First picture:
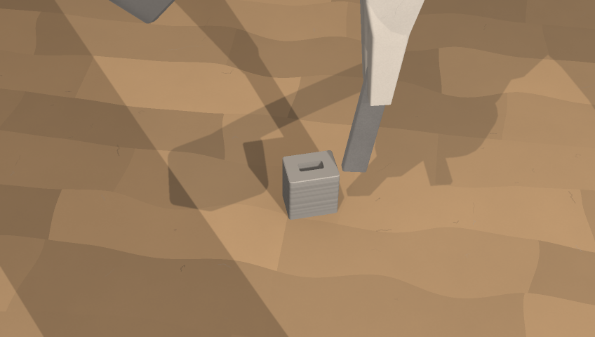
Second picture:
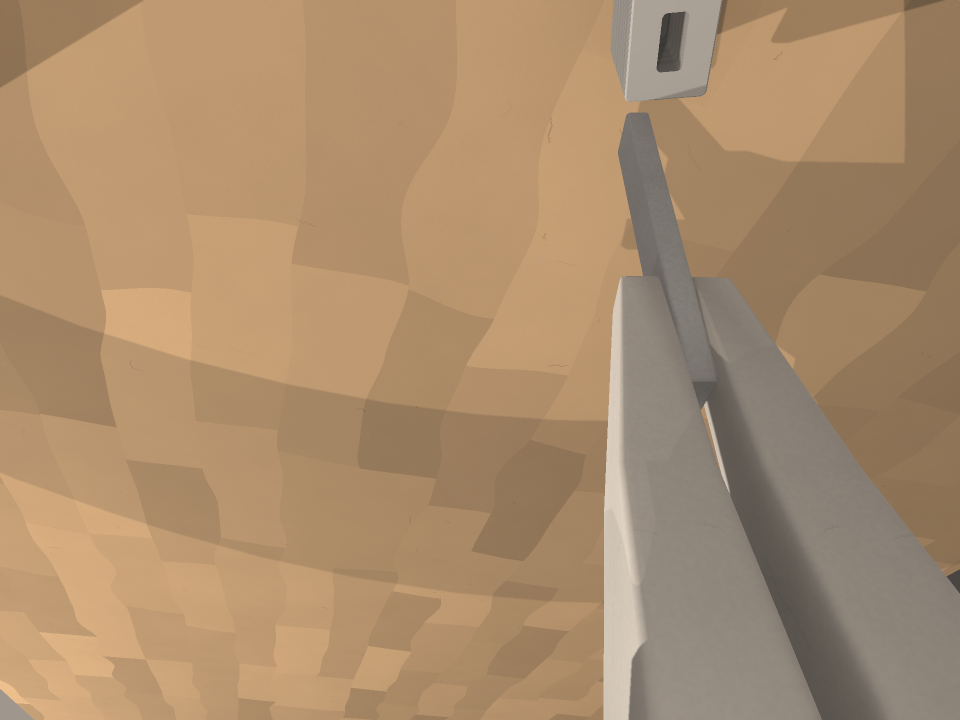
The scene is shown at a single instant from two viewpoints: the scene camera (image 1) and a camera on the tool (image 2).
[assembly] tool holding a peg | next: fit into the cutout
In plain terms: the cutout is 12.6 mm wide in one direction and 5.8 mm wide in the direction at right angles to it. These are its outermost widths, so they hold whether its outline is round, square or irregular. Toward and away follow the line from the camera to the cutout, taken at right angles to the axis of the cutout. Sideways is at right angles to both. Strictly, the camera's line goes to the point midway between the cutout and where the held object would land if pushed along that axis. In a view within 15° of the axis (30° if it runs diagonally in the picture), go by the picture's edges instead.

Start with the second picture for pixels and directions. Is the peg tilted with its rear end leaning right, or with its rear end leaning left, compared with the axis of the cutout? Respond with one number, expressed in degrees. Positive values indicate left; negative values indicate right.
3
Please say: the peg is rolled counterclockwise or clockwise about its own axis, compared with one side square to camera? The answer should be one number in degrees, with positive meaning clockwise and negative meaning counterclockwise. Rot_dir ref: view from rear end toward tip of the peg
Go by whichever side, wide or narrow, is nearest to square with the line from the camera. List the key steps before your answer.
Across its tip, its midline runs from (623, 133) to (642, 133)
Square to the camera, that would run from (623, 136) to (642, 130)
So it's rolled about 22° clockwise
Final answer: 22
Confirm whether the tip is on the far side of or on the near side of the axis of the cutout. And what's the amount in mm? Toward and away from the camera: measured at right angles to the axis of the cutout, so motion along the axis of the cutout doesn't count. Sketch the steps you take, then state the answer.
The second picture: tip at (632, 133), cutout at (672, 43)
The first picture: tip at (353, 168), cutout at (310, 165)
Let g be the gap along the axis, d the offset away from the second picture's camera, and s the offset to the right in the second picture
s ≈ -14.9 mm
In the second picture it looks 12.9 mm out along the axis: 0.42 g + 0.9 d + 0.1 s = 12.9
In the first picture it looks -0.7 mm out along the axis: 0.7 g + 0.45 d + 0.56 s = -0.7
Solving: g = 0.9 mm, d = 15.6 mm
Final answer: 15.6 mm to the far side
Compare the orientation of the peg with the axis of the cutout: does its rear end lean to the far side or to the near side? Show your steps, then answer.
If it were straight, the peg would be seen about 30° from end-on
It's seen about 39° from end-on
Its rear end leans 39 - 30 = 9° to the far side, so its tip points to the near side
Final answer: Far side
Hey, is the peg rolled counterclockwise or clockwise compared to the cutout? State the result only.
Clockwise
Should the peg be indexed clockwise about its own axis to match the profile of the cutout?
No
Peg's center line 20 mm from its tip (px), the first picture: (361, 139)
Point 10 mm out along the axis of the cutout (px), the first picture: (311, 151)
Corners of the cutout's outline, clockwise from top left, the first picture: (297, 163), (321, 160), (324, 168), (299, 171)
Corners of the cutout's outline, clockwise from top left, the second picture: (662, 13), (690, 11), (681, 70), (655, 72)
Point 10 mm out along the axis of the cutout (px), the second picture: (681, 61)
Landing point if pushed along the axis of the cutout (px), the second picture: (631, 131)
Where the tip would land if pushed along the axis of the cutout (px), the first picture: (353, 170)
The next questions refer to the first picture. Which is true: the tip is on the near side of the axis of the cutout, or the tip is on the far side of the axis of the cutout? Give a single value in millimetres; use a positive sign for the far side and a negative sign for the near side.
-1.3
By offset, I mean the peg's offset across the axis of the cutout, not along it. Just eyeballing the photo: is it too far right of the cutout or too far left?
It's too far right.
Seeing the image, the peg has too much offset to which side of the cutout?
The right
